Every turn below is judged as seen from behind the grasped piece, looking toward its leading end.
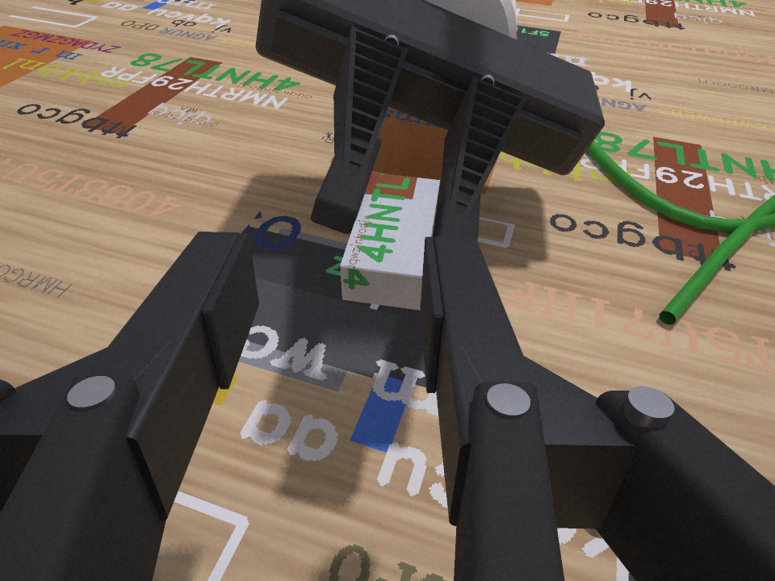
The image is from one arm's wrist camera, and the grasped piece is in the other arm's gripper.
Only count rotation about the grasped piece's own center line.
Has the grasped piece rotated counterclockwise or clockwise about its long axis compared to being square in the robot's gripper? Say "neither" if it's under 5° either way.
clockwise

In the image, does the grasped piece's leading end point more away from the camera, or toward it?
toward

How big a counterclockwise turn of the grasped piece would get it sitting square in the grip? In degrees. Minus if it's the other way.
17
